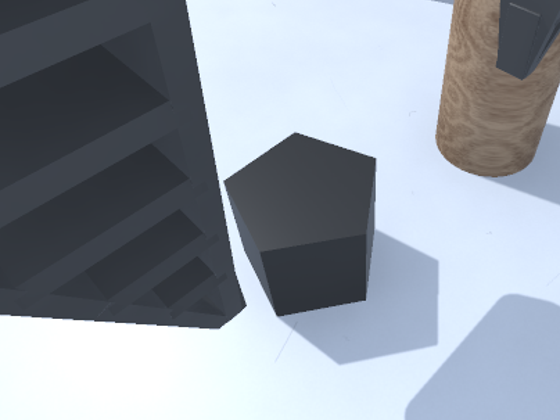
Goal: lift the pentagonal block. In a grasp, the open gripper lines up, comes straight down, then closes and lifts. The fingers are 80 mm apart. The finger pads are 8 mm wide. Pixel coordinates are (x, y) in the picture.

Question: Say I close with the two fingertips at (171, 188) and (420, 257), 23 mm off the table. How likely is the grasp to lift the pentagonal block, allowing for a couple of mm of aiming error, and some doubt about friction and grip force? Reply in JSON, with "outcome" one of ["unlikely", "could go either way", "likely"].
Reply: {"outcome": "likely"}
